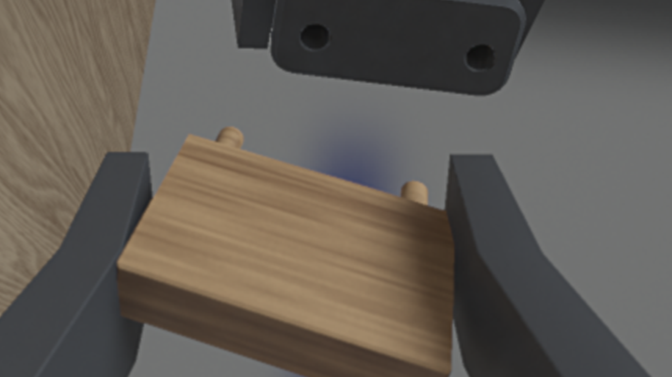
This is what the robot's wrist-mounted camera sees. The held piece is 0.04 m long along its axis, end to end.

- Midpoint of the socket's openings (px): [398, 48]
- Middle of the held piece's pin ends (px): [321, 162]
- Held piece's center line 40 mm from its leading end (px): [273, 341]
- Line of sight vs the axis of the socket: 31°
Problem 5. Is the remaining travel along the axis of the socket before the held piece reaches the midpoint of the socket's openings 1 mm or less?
No
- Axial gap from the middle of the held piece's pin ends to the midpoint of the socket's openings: 24.7 mm
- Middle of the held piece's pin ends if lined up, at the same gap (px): [414, 120]
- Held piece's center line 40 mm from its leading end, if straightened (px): [330, 354]
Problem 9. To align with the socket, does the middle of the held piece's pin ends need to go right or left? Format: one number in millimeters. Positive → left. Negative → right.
-17.0
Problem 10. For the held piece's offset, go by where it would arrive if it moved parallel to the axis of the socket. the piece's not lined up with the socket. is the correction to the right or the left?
to the right
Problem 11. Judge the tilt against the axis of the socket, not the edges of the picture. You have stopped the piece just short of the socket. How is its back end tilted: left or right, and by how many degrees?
Left, 11°
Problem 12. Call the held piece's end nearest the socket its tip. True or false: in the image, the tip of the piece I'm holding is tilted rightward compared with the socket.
True
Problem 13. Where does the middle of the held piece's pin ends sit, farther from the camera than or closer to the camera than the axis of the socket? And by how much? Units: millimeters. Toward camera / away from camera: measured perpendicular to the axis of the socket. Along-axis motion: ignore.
Farther, 6.8 mm
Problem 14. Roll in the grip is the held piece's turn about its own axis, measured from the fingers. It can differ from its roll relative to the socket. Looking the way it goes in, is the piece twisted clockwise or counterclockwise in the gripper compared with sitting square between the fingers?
It's twisted clockwise in the gripper.
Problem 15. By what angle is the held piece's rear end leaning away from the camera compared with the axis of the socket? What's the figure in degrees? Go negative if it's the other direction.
-4
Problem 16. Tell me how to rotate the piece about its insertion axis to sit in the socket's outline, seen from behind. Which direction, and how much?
Counterclockwise, 3 degrees
